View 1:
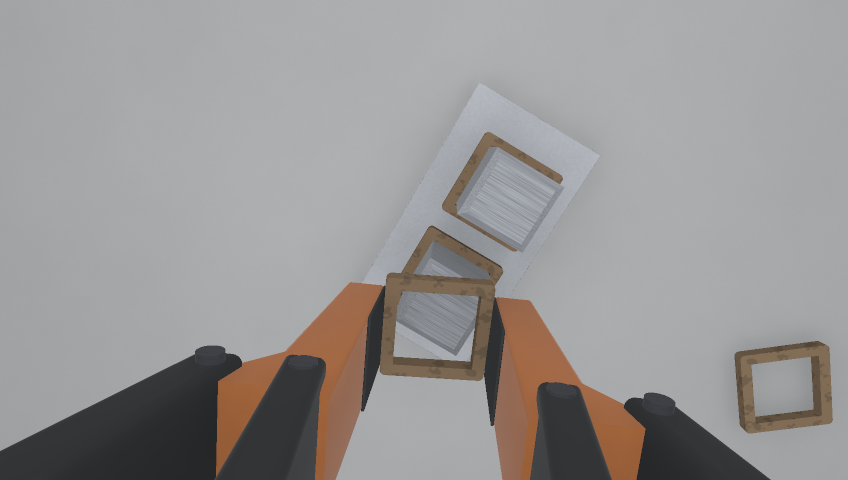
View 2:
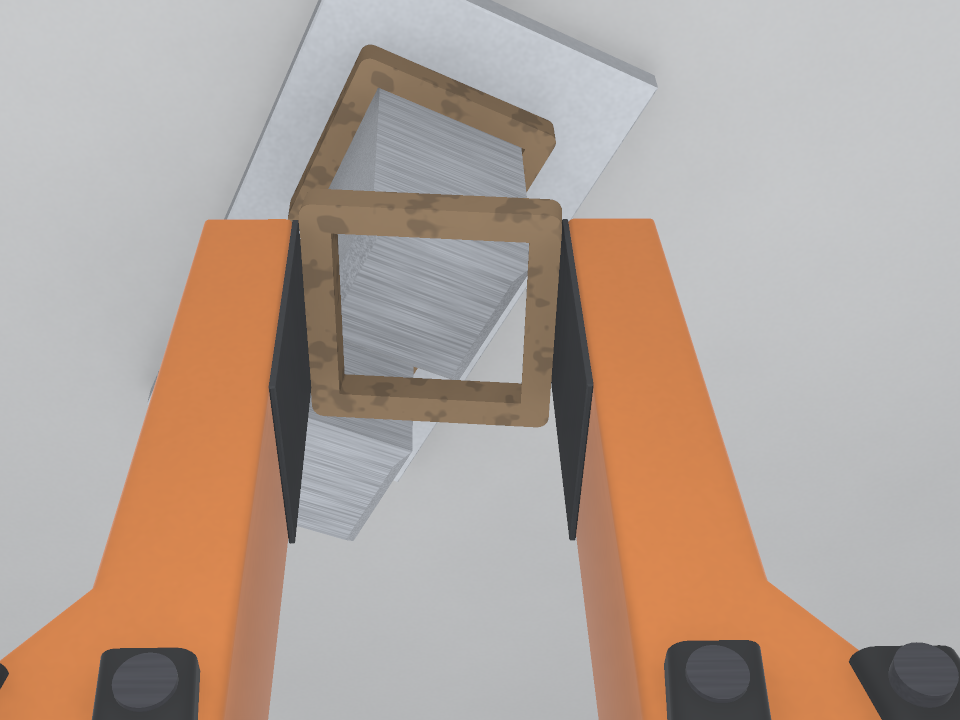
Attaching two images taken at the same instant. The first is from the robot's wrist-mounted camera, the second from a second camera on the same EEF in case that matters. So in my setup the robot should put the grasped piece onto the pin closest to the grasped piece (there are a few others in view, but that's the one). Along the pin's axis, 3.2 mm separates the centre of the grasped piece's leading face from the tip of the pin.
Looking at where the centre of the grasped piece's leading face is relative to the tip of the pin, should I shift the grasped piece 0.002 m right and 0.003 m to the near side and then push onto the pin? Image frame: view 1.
Not yet. Swing the grasped piece's tail end 5 degrees left and 7 degrees to the near side, pivoting on its leading end. Twist it 25 degrees clockwise, as seen from its tail end. Then make that move, and slide it straight on.
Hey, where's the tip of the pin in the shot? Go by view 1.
(443, 309)
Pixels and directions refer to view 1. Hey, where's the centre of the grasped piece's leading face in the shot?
(435, 324)
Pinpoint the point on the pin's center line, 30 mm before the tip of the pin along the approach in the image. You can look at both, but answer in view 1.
(440, 350)
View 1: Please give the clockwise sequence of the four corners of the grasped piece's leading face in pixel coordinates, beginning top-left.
(386, 271), (493, 279), (480, 372), (380, 366)
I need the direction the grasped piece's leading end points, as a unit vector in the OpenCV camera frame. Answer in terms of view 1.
[-0.03, -0.30, 0.95]
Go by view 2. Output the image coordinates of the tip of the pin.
(418, 308)
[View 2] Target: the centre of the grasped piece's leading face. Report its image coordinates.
(433, 303)
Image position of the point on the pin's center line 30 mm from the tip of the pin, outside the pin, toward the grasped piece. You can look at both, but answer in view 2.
(416, 490)
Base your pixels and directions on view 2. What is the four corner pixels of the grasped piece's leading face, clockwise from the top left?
(304, 186), (562, 198), (548, 407), (318, 395)
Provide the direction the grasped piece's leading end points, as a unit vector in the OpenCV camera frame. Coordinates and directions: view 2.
[0.06, -0.57, 0.82]
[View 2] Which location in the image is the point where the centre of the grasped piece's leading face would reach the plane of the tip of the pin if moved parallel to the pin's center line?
(432, 286)
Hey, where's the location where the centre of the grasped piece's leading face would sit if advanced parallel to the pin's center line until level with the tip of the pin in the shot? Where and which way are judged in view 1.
(435, 320)
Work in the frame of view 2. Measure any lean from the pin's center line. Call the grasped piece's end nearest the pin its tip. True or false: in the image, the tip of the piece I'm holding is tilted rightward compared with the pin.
True
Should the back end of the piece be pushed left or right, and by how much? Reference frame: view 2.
Right, 5°
